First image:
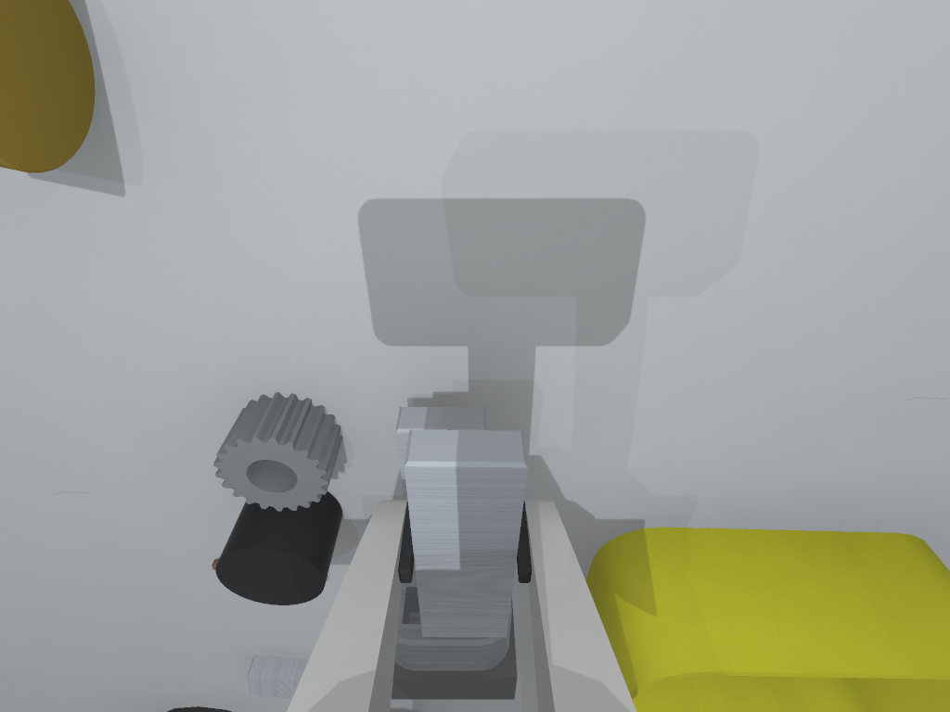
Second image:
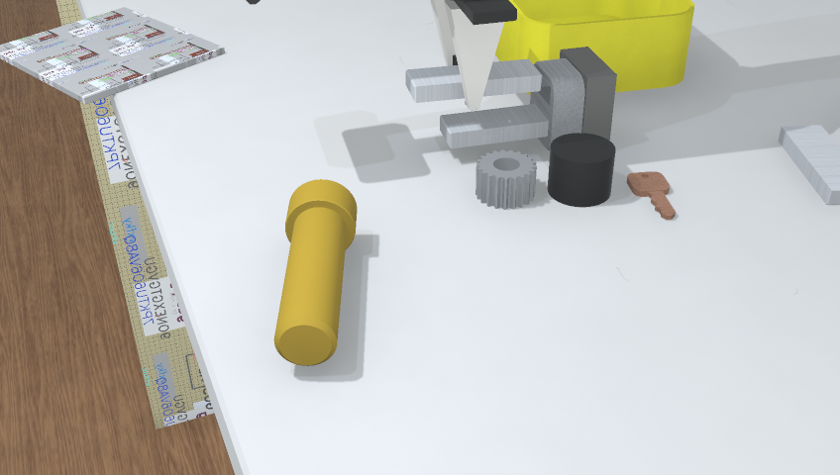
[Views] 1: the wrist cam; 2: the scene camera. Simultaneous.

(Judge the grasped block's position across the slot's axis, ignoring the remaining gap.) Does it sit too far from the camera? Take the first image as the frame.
No.

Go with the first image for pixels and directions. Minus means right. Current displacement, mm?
-5.0 mm
